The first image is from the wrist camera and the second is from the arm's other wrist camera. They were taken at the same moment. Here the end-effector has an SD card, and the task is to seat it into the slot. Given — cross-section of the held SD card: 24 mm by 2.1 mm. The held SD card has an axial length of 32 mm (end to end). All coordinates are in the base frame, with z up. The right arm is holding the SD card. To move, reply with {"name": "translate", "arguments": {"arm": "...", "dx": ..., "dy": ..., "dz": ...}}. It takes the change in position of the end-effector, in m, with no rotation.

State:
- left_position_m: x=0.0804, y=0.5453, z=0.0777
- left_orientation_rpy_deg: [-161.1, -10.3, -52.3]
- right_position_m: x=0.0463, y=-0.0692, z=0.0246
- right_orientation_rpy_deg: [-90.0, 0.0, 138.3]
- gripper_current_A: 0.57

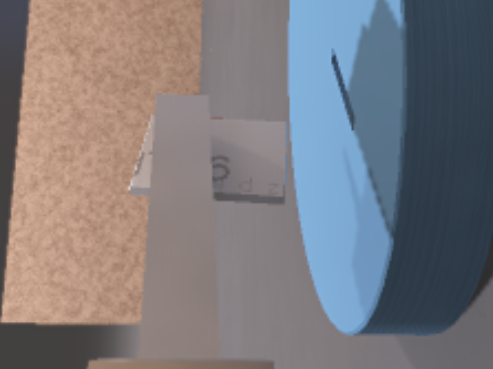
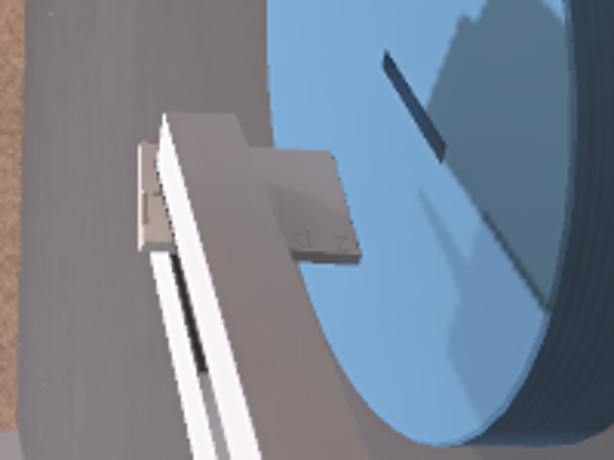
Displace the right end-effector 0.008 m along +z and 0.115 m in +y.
{"name": "translate", "arguments": {"arm": "right", "dx": 0.0000, "dy": 0.1150, "dz": 0.0080}}

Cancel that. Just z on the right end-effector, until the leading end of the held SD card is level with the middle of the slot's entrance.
{"name": "translate", "arguments": {"arm": "right", "dx": 0.0000, "dy": 0.0000, "dz": -0.0135}}

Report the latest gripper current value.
0.57 A
